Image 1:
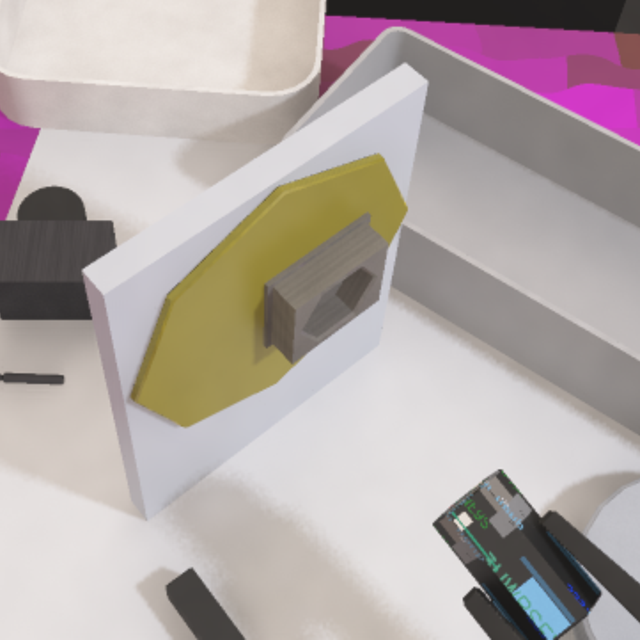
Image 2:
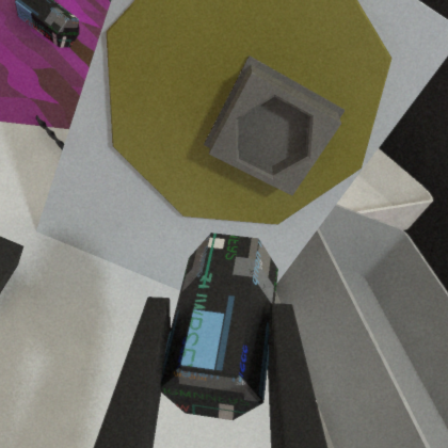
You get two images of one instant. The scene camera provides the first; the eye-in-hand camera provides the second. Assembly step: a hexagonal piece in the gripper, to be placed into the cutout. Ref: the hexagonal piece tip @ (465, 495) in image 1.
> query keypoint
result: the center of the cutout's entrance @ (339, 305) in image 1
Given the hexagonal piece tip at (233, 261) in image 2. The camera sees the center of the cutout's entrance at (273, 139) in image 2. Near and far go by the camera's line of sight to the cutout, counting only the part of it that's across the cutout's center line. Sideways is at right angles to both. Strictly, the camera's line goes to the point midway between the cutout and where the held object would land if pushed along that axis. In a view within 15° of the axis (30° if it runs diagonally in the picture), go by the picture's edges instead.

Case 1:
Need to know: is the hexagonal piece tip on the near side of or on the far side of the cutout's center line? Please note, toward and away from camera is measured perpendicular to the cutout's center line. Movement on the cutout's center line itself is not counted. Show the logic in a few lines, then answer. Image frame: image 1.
Image 1: tip at (465, 495), cutout at (339, 305)
Image 2: tip at (233, 261), cutout at (273, 139)
Let g be the gap along the axis, d the offset away from image 1's camera, and s the offset to the right in image 1
s ≈ -13.7 mm
In image 1 it looks 67.0 mm out along the axis: 0.94 g + 0.35 d + 0.01 s = 67.0
In image 2 it looks 32.8 mm out along the axis: 0.39 g + 0.9 d + 0.22 s = 32.8
Solving: g = 67.5 mm, d = 10.5 mm
Answer: Far side
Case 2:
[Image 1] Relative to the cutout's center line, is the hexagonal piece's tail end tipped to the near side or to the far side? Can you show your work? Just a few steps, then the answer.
If it were straight, the hexagonal piece would be seen about 80° from end-on
It's seen about 93° from end-on
Its tail end leans 93 - 80 = 13° to the far side, so its tip points to the near side
Answer: Far side
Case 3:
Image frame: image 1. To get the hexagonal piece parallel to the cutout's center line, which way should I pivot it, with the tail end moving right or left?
Right
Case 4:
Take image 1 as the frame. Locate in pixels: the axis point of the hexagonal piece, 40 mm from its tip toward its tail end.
(555, 607)
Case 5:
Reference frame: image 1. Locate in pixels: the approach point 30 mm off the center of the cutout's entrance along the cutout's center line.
(404, 369)
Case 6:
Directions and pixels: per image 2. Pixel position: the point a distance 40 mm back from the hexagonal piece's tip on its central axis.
(212, 378)
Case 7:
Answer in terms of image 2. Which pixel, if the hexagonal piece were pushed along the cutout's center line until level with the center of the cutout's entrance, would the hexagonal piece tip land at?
(235, 162)
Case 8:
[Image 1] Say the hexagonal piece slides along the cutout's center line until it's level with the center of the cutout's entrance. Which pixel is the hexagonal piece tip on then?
(317, 343)
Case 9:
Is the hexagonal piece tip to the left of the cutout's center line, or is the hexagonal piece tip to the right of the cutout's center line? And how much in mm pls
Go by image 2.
Left, 15.1 mm
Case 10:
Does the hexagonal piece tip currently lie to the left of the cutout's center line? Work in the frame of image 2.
Yes
